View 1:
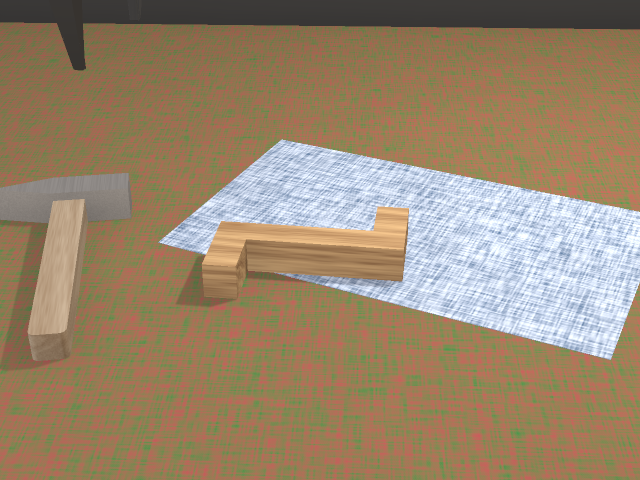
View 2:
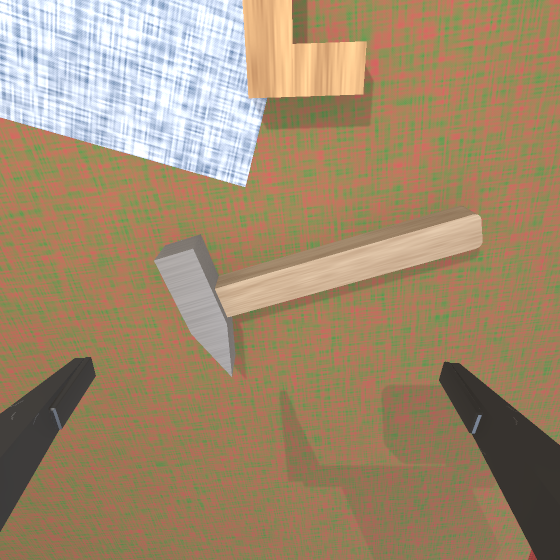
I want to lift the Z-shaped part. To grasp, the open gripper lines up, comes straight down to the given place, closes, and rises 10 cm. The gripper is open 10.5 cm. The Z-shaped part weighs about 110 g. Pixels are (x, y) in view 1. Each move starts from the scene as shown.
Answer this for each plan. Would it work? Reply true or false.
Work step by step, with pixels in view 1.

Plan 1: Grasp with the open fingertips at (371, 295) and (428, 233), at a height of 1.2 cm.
Way in: clear.
The fingers overlap it by 1.7 cm from their tips.
They meet a corner or a slope.
That's too steep for friction to hold.
Answer: false

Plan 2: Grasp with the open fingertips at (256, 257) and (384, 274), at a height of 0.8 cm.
Way in: a finger hits the Z-shaped part at (253, 236).
Answer: false

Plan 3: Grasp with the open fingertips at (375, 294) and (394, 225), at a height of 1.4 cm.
Way in: a finger hits the Z-shaped part at (391, 208).
Answer: false
